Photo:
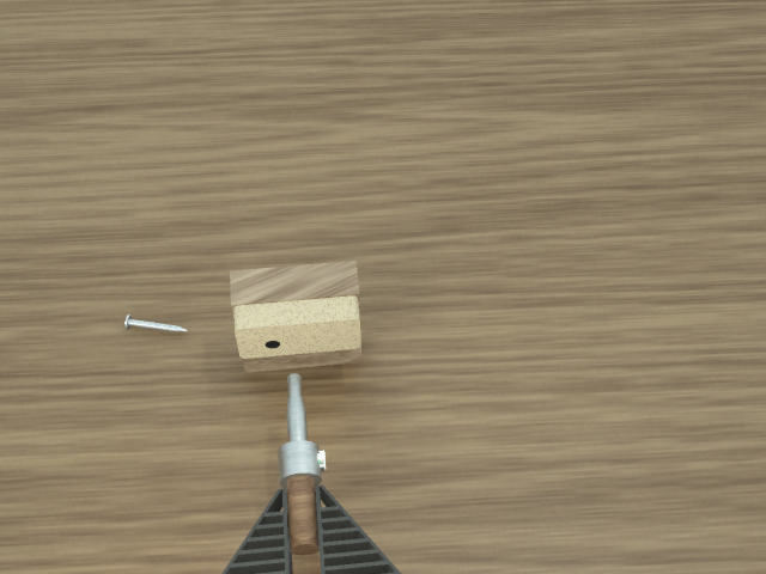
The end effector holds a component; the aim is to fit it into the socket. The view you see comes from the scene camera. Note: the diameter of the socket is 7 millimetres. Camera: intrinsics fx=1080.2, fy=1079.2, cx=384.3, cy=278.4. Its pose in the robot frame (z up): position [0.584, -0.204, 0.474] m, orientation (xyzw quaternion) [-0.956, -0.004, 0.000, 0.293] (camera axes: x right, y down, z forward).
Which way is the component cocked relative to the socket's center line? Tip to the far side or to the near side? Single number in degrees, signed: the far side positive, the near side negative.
0

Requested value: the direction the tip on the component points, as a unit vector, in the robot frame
[-0.11, 0.99, 0.00]

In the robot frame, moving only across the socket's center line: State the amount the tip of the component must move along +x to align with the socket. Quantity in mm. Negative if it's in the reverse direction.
-8.7

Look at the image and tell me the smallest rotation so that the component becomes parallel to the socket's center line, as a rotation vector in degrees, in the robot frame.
[0, 0, 0]

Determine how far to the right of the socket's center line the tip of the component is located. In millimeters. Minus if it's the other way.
8.7
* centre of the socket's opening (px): (272,344)
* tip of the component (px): (293,376)
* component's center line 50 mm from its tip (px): (300,479)
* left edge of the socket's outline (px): (265,345)
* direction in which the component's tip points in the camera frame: [-0.10, -0.82, 0.56]
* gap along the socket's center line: 17.5 mm
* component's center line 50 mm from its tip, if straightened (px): (300,479)
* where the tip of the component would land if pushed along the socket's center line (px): (291,343)
